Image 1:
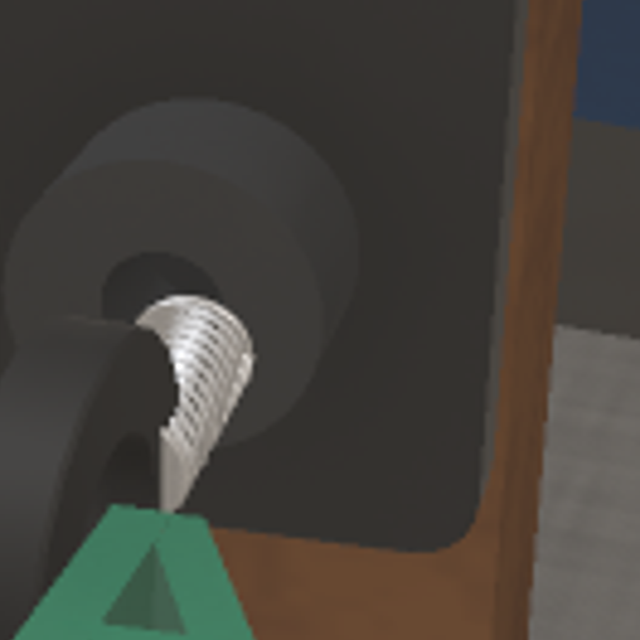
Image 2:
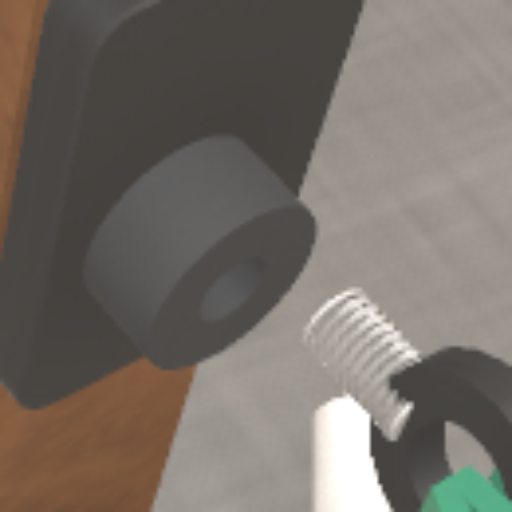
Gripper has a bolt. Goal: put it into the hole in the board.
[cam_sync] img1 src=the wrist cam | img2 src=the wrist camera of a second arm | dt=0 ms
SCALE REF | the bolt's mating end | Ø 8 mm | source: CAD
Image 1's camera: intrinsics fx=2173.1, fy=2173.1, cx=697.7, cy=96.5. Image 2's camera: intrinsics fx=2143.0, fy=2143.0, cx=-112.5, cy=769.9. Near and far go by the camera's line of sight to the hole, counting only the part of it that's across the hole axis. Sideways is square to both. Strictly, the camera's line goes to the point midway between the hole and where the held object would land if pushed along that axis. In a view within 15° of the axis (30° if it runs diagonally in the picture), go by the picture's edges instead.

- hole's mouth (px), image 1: (162, 309)
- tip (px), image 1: (193, 349)
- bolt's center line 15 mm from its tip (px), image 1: (114, 478)
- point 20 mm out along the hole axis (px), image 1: (57, 464)
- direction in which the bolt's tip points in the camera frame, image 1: [0.08, -0.37, 0.92]
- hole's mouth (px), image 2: (232, 290)
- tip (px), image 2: (331, 316)
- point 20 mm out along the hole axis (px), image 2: (356, 425)
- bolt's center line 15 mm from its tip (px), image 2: (427, 420)
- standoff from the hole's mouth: 9 mm
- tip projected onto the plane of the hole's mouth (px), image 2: (274, 255)
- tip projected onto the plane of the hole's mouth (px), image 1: (234, 283)
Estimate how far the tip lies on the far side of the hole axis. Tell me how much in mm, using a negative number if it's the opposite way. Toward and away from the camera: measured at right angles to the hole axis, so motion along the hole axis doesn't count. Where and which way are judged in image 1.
-5
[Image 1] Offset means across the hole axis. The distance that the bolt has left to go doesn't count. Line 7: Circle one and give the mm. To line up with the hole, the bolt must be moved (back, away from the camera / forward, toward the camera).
Back, away from the camera, 5 mm
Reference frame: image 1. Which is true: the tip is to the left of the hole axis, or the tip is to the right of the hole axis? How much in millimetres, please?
3 mm right
